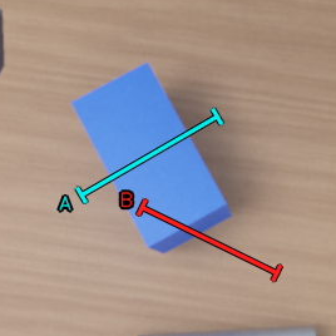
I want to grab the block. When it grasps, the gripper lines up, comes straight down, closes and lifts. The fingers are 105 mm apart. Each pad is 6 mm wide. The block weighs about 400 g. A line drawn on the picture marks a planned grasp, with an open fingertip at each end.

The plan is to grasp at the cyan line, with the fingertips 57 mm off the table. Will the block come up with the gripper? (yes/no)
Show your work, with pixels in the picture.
Open fingertips: (81, 195) and (217, 116)
Way in: clear.
The fingers overlap it by 12 mm from their tips.
Width at the pads: 57 mm
Once gripped, the pads press on it head-on.
Weight: about 400 g
Center of mass: (156, 162), 1 mm horizontally from the middle of where it's gripped
The pads can hold that.
Answer: yes
